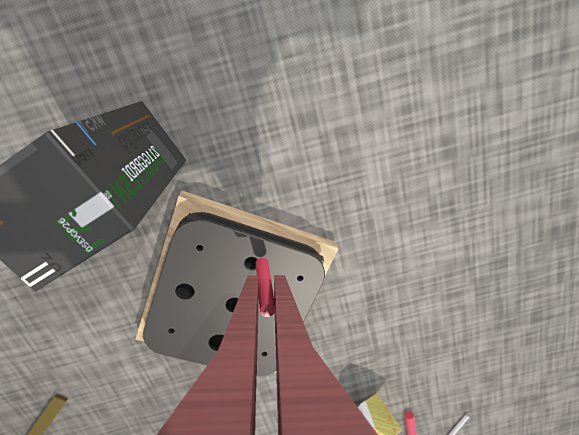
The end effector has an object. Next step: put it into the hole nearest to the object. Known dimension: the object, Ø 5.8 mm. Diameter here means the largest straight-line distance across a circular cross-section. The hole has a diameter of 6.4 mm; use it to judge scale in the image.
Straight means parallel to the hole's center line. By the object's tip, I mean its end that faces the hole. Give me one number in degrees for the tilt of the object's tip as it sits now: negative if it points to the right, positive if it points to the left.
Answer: +3°
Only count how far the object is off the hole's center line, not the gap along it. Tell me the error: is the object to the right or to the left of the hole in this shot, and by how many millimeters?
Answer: To the right, 5 millimeters
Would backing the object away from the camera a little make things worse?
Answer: No
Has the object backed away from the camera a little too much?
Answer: No
